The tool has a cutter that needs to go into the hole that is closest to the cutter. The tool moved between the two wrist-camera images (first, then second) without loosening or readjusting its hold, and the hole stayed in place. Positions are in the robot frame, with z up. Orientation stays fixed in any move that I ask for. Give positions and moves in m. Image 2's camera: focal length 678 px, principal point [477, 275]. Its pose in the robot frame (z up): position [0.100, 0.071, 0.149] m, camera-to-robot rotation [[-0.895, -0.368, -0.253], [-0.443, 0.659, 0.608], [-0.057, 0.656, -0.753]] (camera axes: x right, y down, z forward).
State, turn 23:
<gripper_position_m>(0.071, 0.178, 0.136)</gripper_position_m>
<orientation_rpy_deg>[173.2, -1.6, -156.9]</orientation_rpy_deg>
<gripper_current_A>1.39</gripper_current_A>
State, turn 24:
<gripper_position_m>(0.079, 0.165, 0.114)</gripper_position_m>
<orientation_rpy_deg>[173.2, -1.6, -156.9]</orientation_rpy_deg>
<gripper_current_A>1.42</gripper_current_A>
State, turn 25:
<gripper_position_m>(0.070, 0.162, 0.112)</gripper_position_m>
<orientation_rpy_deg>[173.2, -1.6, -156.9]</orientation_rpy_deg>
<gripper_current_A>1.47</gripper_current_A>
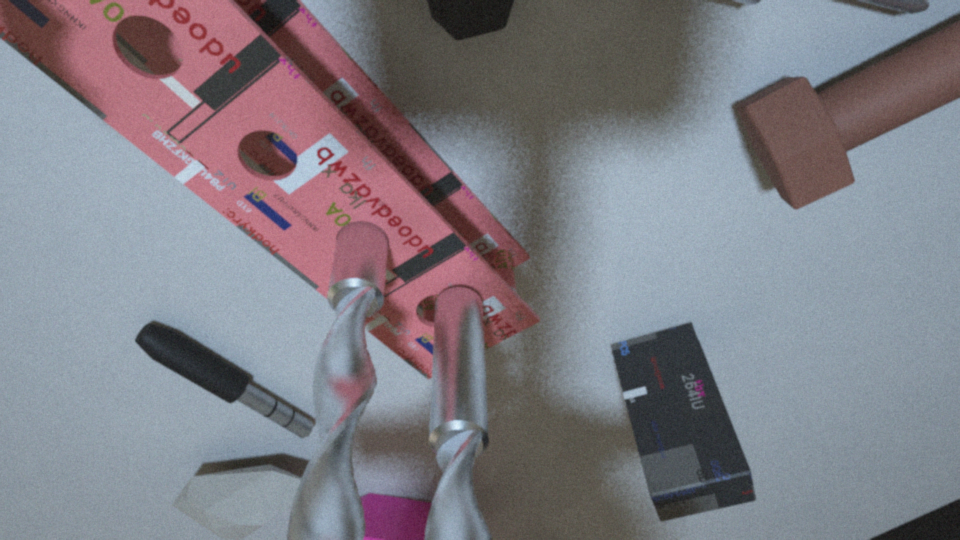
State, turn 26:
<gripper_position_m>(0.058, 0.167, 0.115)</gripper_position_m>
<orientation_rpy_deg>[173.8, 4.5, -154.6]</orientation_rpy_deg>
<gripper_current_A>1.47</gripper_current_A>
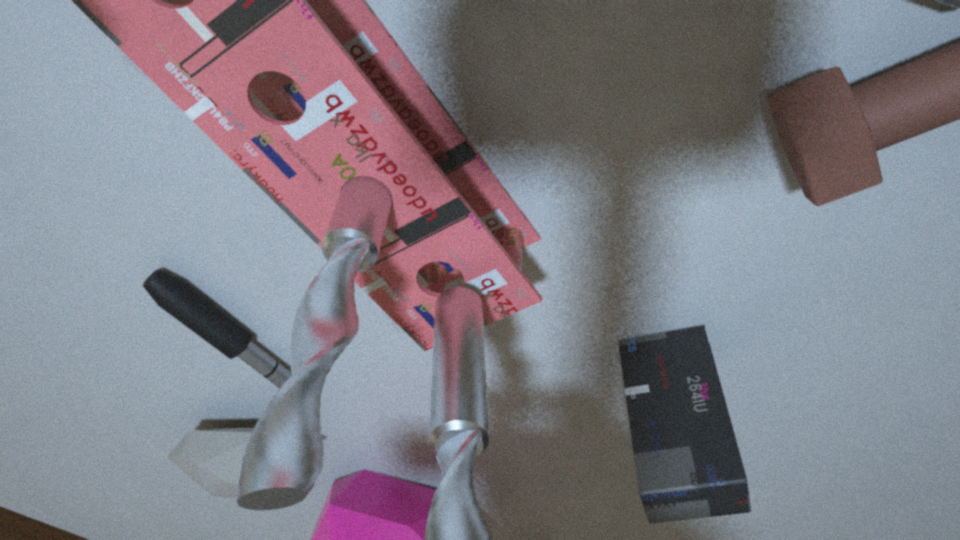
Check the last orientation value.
[173.8, 4.5, -154.6]
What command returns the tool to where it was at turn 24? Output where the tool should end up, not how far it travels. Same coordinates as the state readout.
(0.079, 0.165, 0.114)
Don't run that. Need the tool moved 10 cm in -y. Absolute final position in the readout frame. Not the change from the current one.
(0.058, 0.067, 0.115)
